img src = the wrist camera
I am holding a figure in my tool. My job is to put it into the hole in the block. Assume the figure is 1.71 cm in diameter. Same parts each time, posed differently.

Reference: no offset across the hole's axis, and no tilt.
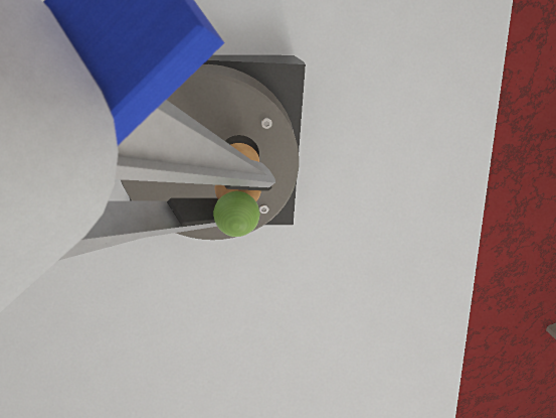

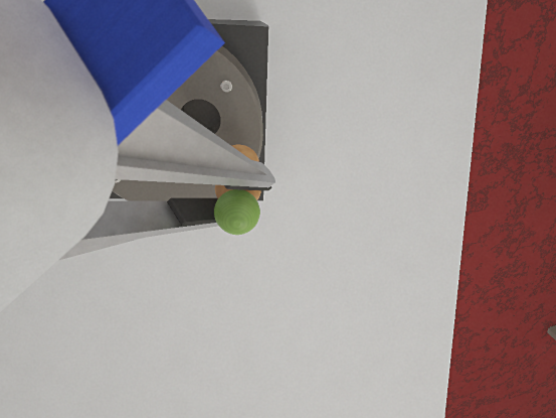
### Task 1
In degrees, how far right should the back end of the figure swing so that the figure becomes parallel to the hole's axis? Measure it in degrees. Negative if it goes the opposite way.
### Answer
-0.4

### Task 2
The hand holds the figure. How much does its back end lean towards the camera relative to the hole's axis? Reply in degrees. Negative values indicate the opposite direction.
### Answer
1.8

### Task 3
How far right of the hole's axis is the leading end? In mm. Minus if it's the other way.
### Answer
19.3

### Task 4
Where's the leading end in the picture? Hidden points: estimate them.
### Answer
[239, 163]

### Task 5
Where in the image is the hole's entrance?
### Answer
[200, 119]

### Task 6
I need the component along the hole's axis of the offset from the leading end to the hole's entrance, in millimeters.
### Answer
10.1

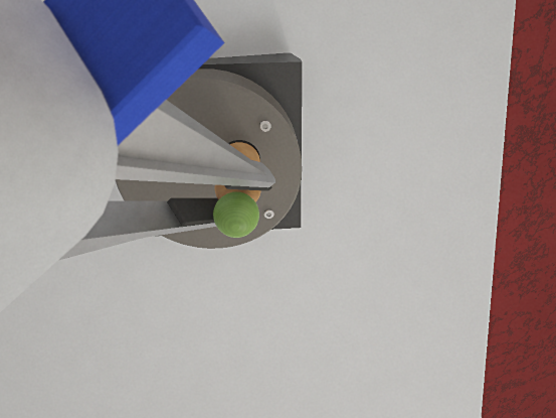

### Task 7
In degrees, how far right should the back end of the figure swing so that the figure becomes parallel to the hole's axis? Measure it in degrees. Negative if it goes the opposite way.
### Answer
0.6

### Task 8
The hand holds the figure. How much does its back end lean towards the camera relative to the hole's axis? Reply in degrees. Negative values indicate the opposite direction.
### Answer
-0.6

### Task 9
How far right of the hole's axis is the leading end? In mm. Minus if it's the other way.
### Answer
-0.1

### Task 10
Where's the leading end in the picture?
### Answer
[239, 160]

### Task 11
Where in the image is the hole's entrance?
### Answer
[239, 159]

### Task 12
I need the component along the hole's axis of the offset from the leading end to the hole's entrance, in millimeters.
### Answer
1.6

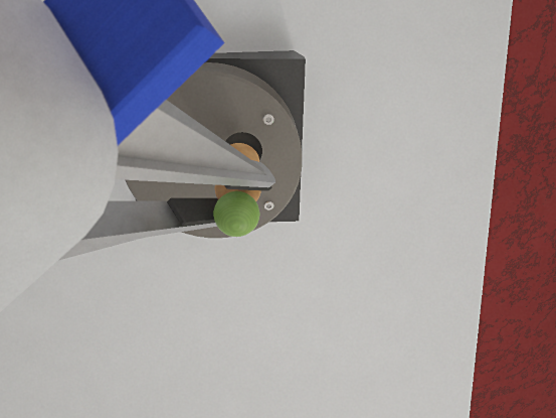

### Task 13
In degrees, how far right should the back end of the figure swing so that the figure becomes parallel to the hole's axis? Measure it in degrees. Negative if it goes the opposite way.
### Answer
0.0

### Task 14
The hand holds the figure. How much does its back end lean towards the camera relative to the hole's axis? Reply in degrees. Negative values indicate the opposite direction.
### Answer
0.0

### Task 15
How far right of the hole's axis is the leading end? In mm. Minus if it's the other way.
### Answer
-1.3

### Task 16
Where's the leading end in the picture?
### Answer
[239, 161]

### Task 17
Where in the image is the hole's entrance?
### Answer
[242, 150]

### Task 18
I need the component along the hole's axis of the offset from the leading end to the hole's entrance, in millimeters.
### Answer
9.0

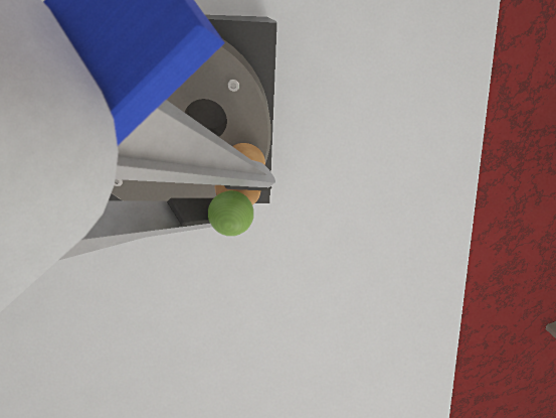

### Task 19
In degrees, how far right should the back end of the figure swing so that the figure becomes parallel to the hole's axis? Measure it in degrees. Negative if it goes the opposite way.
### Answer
5.8

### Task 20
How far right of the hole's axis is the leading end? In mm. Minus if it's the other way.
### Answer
18.3

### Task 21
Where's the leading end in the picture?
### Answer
[245, 161]

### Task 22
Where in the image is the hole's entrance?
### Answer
[205, 120]

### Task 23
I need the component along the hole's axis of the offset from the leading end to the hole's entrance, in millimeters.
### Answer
2.5

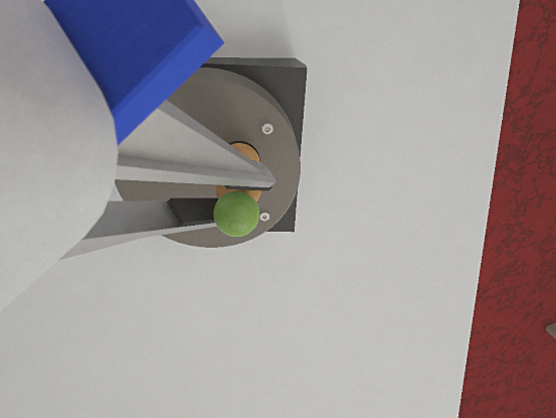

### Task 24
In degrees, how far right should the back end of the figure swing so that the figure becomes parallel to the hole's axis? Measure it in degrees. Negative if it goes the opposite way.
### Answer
0.3

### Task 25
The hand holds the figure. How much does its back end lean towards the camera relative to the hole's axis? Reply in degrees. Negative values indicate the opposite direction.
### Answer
0.2

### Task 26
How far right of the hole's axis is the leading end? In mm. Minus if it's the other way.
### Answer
0.0

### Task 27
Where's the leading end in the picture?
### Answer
[239, 161]

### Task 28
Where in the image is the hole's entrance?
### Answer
[239, 160]

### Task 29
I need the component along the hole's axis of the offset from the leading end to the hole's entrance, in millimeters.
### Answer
1.7

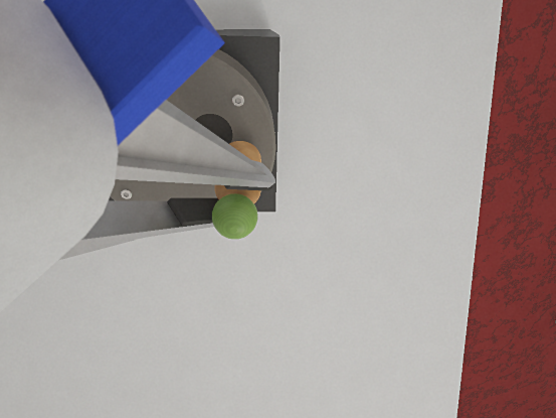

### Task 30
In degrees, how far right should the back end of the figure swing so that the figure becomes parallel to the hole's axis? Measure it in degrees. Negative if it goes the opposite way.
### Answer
1.1

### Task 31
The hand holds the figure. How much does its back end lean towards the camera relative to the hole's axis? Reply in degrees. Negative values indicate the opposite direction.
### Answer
-2.6

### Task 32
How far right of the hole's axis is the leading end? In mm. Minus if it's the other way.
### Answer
13.4

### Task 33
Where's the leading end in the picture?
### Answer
[240, 159]

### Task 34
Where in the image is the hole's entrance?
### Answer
[211, 134]

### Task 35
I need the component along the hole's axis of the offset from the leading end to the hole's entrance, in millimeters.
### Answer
3.3

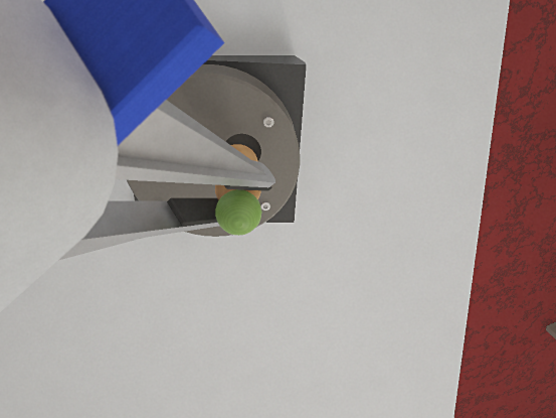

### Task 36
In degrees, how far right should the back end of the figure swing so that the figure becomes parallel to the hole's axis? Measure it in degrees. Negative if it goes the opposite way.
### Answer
-1.7

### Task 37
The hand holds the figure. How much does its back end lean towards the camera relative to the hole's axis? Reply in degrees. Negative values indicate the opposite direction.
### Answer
1.8

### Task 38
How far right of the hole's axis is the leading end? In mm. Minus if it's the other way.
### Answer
-1.7

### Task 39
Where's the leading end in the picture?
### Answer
[237, 163]

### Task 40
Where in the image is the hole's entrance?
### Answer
[242, 151]

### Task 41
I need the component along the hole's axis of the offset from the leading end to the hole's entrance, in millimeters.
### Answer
12.7
